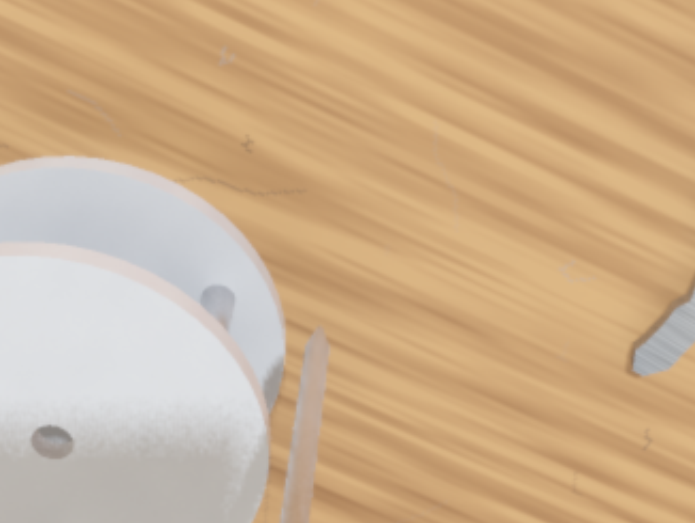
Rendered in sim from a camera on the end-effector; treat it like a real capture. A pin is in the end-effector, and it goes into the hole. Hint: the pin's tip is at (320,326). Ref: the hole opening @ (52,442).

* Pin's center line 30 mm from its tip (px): (297,498)
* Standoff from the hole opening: 6.4 mm
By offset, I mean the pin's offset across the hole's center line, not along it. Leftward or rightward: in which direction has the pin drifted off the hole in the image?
Rightward
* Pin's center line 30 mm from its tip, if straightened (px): (300,501)
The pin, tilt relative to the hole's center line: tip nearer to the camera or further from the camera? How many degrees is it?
Further, 1°
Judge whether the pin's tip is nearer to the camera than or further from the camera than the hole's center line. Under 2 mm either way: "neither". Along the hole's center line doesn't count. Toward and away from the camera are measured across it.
Nearer
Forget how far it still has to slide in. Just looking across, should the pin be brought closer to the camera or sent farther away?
farther away
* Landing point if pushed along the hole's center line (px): (323,295)
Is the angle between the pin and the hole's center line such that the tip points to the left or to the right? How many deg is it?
Right, 1°
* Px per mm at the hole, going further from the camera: 5.7
